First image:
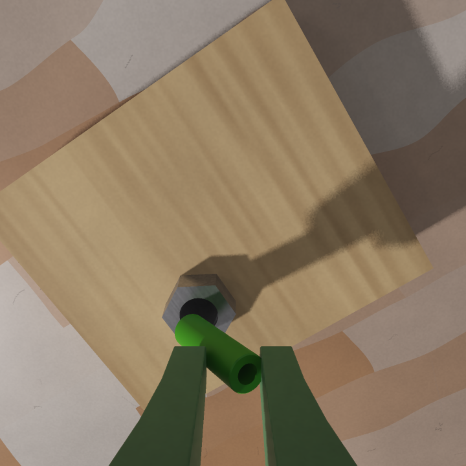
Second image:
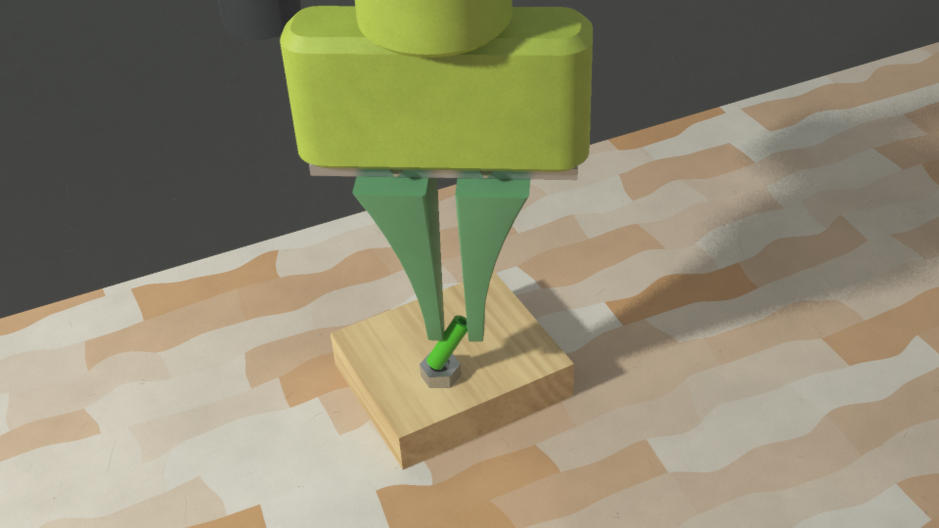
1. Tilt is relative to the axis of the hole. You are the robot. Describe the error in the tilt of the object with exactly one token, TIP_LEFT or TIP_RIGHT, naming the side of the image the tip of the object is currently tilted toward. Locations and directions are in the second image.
TIP_LEFT
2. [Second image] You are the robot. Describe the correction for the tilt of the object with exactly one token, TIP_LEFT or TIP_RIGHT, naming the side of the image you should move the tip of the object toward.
TIP_RIGHT
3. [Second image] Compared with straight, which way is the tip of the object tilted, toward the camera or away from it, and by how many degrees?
Toward the camera, 3.0°
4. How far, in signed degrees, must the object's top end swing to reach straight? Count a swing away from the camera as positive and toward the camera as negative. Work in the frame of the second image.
-3.0°
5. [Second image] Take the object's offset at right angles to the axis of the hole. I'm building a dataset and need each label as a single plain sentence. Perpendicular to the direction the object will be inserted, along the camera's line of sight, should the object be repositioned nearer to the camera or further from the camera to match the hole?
It should be repositioned further from the camera.
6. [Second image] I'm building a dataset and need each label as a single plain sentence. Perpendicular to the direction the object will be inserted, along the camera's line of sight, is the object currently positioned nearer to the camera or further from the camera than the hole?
It is positioned nearer to the camera.
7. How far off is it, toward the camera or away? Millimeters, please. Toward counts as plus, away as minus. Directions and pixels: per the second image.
+2.0 mm
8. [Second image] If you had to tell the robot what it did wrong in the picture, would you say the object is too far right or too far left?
I'd say it's too far left.
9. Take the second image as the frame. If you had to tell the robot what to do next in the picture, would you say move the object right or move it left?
I'd say move it right.
